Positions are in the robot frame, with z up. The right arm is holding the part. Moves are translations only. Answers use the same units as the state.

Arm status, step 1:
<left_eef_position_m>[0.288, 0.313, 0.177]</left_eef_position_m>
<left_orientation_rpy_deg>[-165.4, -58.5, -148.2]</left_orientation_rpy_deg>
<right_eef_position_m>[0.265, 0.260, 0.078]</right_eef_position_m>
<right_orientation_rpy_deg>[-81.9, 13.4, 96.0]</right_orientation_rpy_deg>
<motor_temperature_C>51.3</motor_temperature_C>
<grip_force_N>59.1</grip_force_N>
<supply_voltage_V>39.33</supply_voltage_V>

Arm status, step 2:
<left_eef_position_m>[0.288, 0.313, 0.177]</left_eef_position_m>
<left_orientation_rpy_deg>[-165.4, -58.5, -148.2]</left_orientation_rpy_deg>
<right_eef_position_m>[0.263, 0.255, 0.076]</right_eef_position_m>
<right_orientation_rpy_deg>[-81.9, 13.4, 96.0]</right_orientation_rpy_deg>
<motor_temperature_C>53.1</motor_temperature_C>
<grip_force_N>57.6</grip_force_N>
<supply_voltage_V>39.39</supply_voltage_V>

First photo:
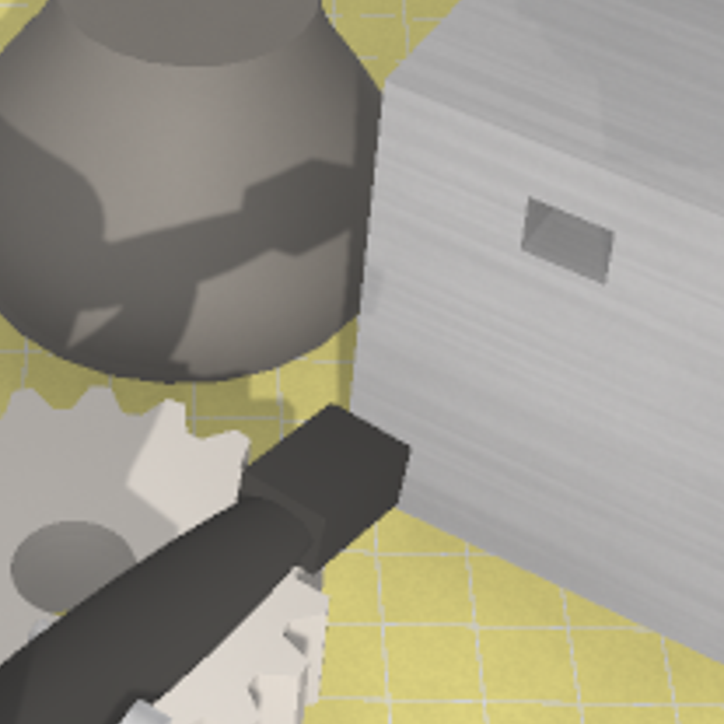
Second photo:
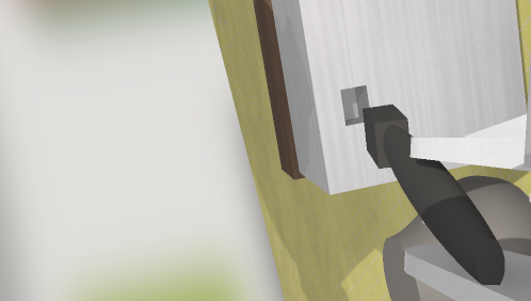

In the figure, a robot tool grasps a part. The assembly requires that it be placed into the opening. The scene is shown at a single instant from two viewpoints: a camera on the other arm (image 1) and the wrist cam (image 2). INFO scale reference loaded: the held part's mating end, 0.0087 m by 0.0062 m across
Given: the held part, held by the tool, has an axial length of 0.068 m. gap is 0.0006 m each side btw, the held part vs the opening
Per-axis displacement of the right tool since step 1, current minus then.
[-0.002, -0.005, -0.002]
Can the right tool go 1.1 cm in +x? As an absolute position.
[0.274, 0.255, 0.076]
